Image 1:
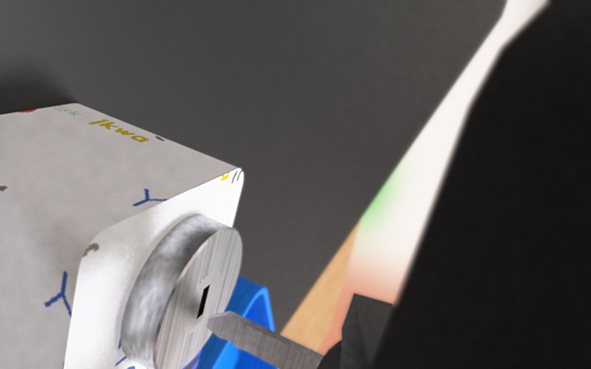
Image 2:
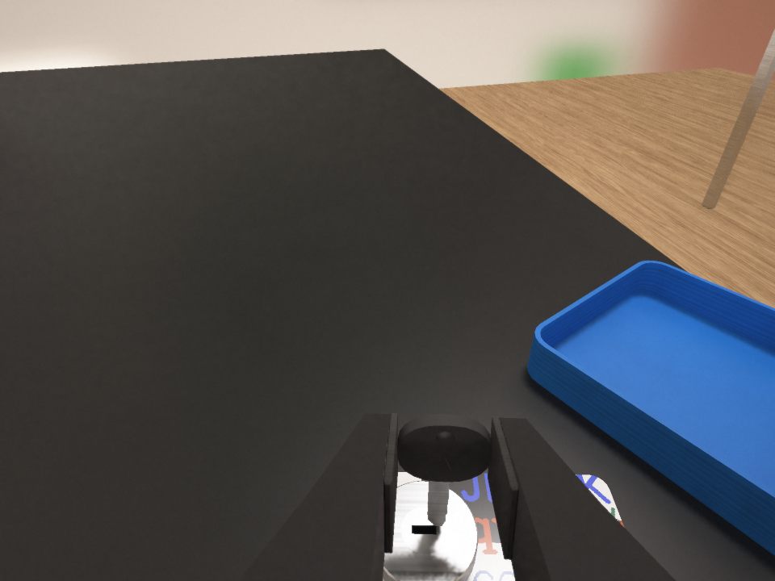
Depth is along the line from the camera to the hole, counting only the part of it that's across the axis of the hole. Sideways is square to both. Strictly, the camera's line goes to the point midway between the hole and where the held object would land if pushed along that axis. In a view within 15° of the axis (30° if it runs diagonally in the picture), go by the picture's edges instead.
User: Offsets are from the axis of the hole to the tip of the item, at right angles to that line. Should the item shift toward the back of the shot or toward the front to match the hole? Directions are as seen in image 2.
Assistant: Toward the front
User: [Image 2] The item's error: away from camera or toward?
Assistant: Away from the camera.
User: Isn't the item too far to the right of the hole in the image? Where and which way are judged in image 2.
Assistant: Yes
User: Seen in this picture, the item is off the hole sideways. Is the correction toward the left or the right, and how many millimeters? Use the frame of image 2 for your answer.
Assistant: Toward the left, 4 mm
